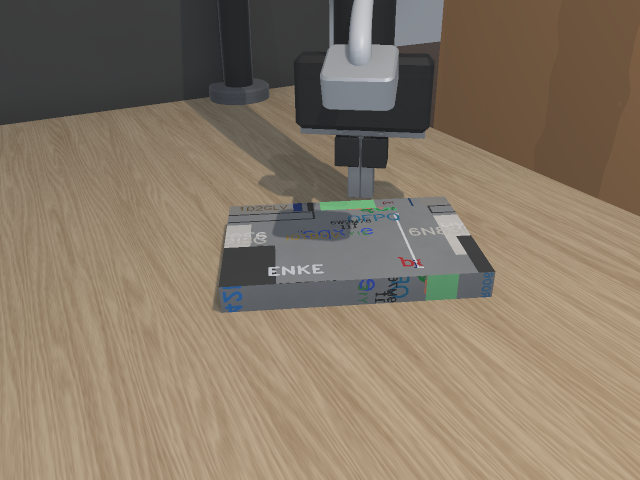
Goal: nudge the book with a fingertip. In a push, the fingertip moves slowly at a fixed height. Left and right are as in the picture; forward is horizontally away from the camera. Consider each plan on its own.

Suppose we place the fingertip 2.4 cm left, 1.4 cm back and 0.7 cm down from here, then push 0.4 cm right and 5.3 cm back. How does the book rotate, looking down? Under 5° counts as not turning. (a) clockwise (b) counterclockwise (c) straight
c

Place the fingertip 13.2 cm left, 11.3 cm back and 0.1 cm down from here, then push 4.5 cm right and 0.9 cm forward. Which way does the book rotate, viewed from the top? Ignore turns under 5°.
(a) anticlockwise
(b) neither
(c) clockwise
b

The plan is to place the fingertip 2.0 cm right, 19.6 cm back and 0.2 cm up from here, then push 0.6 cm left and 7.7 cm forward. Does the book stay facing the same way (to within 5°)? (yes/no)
no

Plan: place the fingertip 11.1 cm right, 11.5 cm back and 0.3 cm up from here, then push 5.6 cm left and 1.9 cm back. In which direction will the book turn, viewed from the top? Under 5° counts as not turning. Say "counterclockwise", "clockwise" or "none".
clockwise

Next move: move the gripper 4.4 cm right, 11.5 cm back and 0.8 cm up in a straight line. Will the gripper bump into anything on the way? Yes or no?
Yes

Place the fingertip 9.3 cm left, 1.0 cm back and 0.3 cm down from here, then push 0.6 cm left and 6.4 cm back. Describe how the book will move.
It slides, and turns counterclockwise by about 20° (seen from above).
